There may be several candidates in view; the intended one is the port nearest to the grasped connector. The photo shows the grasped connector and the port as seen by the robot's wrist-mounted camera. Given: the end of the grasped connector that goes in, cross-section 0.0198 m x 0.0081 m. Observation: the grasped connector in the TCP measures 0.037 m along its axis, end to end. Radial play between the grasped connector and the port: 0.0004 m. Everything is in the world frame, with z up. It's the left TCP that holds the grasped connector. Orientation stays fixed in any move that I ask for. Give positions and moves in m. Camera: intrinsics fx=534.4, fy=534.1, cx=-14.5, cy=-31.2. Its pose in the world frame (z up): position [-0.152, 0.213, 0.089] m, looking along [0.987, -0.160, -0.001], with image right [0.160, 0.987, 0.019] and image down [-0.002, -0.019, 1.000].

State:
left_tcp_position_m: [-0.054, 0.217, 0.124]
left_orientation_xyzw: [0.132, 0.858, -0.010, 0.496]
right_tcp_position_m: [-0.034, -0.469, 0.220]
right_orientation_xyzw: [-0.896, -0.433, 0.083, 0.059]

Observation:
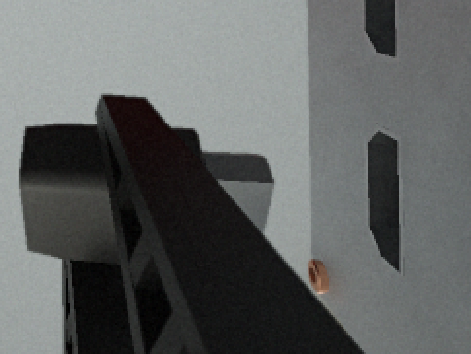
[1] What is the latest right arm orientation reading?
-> [-0.896, -0.433, 0.083, 0.059]

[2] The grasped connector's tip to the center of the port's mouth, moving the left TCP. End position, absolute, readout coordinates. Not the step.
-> [-0.049, 0.238, 0.124]
